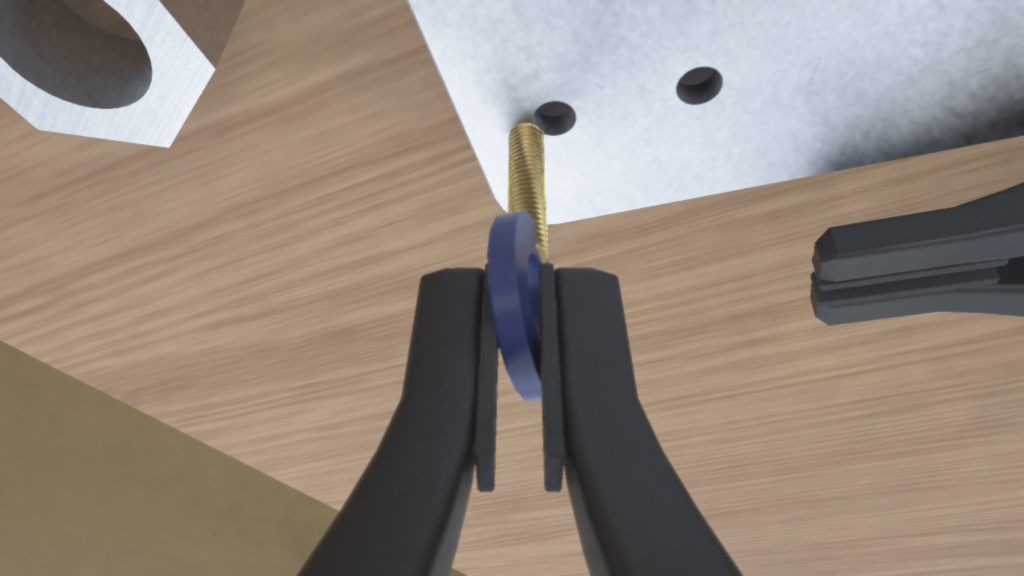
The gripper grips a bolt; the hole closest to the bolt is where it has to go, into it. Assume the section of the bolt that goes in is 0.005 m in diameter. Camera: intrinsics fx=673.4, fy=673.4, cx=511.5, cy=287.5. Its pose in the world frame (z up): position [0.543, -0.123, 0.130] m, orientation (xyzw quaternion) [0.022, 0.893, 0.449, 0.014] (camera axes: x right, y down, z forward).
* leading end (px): [526, 136]
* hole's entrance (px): [554, 118]
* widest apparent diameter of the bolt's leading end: 35 px
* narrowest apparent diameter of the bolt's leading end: 27 px
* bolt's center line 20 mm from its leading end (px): [527, 247]
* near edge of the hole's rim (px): [554, 100]
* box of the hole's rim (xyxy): [532, 101, 576, 135]
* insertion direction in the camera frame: [0.01, -0.80, 0.60]
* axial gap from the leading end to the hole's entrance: 0.2 mm
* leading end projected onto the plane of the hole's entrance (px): [526, 135]

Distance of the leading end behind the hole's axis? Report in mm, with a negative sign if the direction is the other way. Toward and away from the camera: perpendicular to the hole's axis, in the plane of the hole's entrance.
2.6

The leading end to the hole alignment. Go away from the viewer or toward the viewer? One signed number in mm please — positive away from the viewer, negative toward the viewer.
-2.6

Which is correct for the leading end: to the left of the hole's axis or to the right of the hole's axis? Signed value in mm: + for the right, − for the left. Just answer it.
-3.9

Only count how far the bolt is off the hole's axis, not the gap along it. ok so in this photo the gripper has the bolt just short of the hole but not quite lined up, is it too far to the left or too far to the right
too far to the left

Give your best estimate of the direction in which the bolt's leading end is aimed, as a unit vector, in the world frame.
[0.00, 0.00, -1.00]

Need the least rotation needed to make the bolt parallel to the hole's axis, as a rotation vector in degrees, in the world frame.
[0, 0, 0]

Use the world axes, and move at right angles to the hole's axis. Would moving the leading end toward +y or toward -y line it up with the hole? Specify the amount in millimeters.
-y, 2.6 mm
